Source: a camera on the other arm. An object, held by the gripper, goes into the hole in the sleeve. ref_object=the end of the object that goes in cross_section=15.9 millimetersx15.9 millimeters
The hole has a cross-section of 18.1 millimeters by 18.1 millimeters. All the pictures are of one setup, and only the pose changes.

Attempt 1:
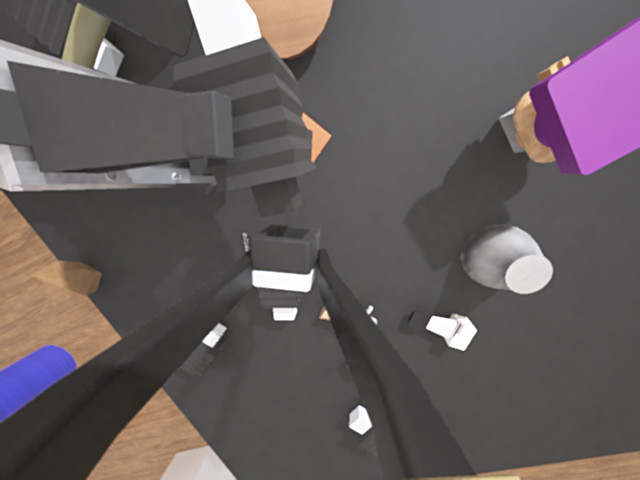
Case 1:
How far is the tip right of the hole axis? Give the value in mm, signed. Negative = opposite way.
-2.6
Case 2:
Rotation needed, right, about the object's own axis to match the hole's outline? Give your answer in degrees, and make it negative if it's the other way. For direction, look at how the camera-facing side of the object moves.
-1
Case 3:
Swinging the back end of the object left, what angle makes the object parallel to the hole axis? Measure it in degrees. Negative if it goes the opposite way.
-15
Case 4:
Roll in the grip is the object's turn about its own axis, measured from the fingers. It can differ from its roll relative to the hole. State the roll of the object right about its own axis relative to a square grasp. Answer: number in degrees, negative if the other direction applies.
19
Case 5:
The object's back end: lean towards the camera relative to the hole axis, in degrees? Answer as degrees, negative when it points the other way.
1
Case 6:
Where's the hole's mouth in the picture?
(288, 232)
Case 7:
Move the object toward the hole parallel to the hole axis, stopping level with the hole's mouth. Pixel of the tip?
(282, 233)

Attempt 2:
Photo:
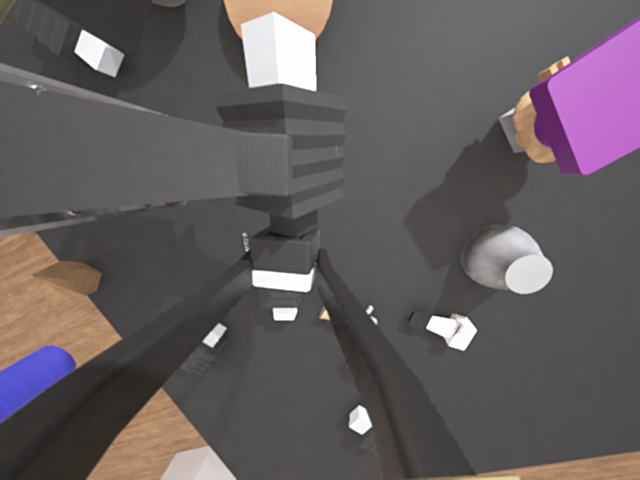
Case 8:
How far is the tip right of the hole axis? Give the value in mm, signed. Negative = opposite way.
3.2
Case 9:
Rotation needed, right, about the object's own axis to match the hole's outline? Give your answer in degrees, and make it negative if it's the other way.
26
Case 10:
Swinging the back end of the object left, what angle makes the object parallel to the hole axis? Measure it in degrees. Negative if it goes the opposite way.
-4
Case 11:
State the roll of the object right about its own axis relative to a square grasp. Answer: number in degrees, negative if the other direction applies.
-26
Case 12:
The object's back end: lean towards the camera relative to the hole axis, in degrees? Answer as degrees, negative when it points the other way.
8
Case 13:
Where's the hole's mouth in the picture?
(288, 232)
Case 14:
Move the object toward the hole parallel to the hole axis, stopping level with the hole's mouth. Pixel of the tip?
(294, 232)

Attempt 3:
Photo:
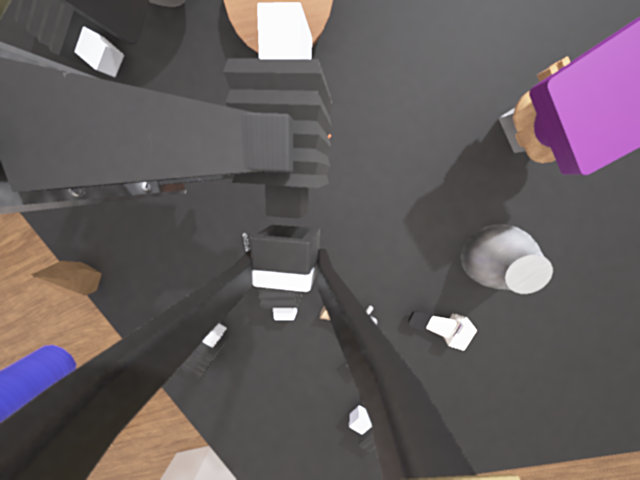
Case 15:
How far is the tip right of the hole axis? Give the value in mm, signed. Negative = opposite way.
0.0
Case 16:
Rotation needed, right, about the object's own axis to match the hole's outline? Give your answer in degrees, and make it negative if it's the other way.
0
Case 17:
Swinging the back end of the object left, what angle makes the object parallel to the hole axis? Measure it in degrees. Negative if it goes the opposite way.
0
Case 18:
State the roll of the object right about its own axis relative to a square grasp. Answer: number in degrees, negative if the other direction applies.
0
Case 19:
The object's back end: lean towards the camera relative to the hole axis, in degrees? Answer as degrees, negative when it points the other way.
0
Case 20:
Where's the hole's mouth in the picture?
(288, 232)
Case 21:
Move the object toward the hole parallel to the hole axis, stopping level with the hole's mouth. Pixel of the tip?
(288, 232)

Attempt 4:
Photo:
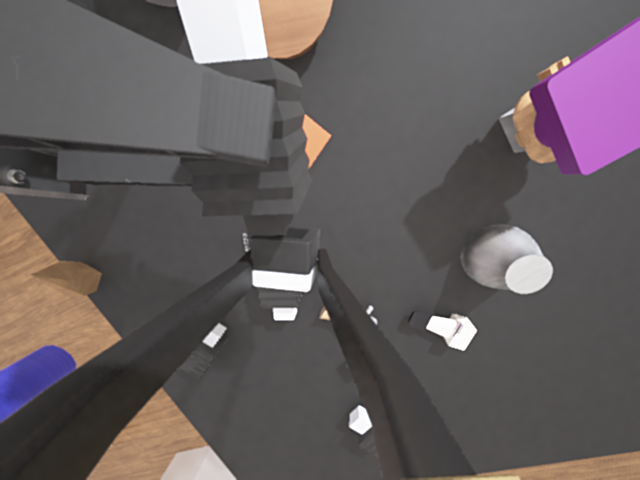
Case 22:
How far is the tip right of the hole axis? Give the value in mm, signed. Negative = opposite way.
-7.1
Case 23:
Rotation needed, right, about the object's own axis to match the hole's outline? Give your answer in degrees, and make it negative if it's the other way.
-3
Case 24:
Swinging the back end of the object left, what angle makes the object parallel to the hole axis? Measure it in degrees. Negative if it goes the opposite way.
-9
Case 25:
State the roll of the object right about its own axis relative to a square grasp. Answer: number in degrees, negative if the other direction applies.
-16
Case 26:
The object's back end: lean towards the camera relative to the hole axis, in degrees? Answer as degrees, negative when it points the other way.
13
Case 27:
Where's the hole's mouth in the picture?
(288, 232)
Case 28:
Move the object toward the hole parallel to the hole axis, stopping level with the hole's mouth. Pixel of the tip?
(273, 237)

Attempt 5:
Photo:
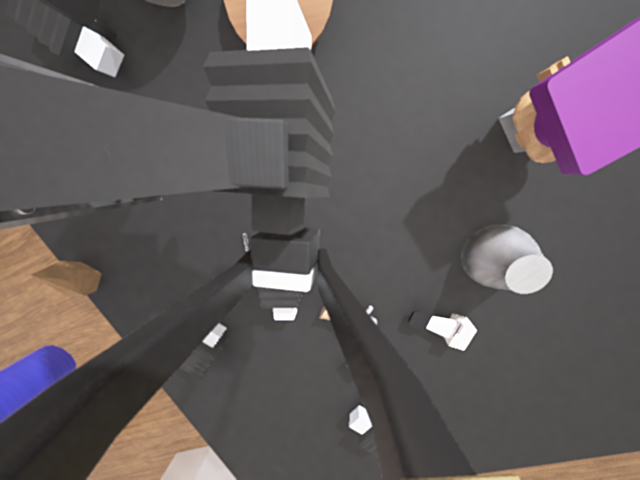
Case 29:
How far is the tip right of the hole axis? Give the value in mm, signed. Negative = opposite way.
-3.9
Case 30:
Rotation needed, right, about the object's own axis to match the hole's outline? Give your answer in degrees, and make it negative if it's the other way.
5
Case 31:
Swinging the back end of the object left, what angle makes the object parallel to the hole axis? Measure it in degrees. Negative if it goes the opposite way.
2
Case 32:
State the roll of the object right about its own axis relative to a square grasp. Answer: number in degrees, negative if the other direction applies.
-9
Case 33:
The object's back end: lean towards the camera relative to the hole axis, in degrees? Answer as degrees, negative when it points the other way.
-5
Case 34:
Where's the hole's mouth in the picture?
(288, 232)
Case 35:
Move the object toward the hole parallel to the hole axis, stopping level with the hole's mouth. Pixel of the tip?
(279, 241)
